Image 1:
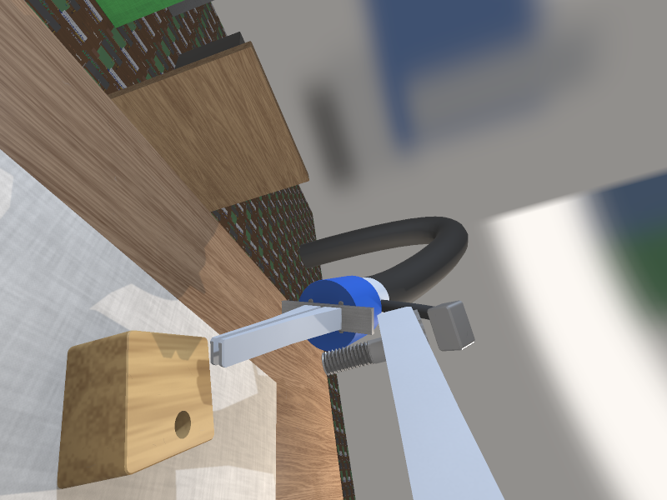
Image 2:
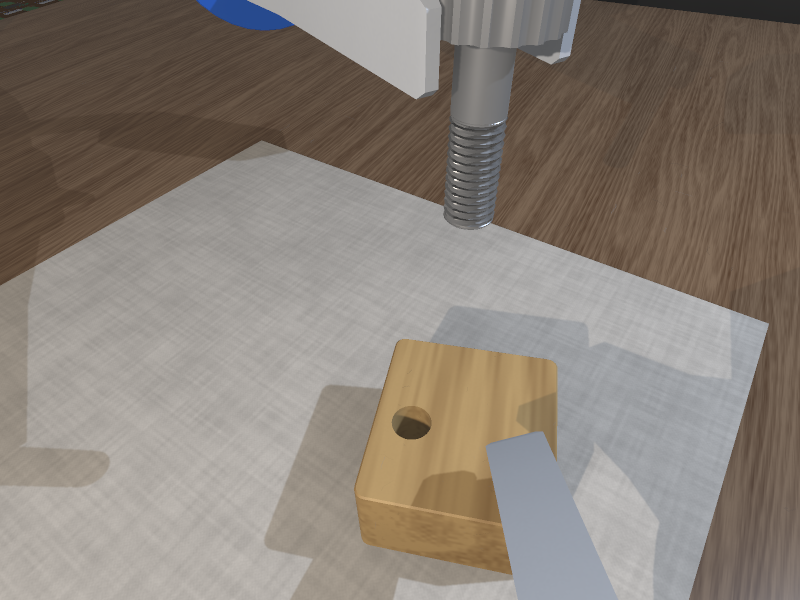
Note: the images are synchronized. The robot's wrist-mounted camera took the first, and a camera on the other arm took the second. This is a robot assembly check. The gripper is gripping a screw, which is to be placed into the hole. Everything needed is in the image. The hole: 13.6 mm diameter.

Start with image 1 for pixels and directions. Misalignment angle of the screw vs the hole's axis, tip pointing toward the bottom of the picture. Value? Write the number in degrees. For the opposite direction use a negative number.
1
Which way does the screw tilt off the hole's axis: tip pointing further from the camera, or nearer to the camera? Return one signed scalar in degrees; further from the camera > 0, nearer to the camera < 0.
2
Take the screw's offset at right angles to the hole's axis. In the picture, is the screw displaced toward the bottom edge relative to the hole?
No
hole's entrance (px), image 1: (183, 424)
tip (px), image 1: (325, 364)
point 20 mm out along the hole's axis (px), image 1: (216, 416)
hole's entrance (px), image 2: (411, 422)
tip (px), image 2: (468, 216)
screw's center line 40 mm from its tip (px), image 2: (486, 34)
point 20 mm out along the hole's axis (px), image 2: (411, 385)
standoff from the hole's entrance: 84.0 mm
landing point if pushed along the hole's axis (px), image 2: (451, 422)
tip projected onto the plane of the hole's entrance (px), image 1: (178, 398)
